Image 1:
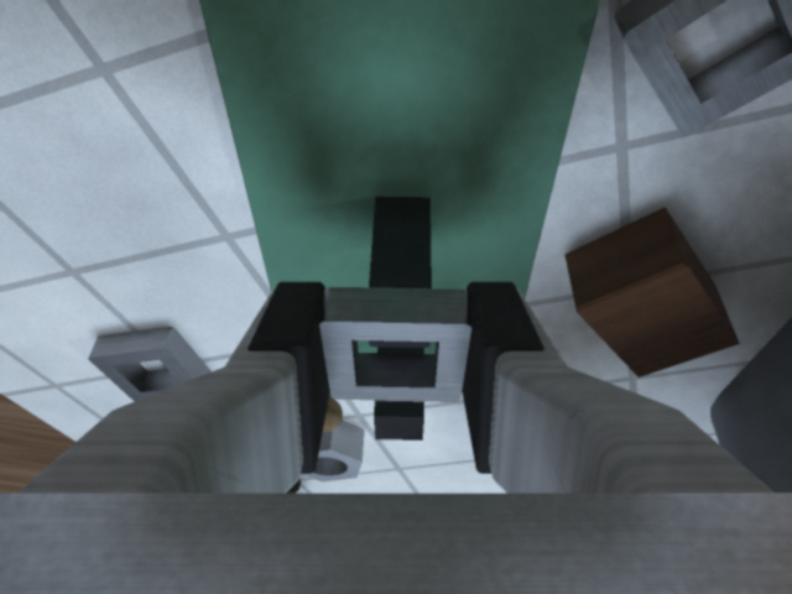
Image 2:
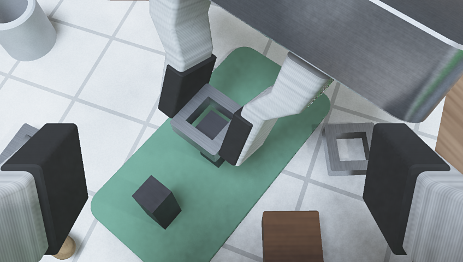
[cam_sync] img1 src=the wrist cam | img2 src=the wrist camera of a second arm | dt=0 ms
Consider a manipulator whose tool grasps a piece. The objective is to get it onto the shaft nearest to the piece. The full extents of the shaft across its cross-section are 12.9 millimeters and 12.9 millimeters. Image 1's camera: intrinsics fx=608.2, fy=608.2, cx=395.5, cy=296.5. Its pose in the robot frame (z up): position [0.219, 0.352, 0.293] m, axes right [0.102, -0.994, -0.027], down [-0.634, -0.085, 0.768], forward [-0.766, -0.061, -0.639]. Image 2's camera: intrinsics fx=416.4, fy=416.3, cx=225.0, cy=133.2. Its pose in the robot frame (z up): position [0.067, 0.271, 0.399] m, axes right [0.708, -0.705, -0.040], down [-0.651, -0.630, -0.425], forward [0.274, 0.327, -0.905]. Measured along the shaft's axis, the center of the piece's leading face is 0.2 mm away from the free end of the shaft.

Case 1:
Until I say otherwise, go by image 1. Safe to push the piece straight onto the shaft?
Yes. It's lined up and straight, so guide it straight on.
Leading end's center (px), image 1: (396, 330)
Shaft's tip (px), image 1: (399, 329)
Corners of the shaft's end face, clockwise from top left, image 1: (366, 309), (432, 310), (429, 347), (369, 346)
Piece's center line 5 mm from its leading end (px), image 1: (395, 350)
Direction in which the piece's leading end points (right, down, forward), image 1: [0.03, -0.77, 0.64]
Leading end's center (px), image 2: (211, 125)
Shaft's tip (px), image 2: (212, 126)
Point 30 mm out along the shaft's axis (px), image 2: (208, 94)
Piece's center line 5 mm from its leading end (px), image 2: (210, 121)
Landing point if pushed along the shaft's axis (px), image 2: (211, 125)
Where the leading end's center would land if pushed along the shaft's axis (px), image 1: (396, 329)
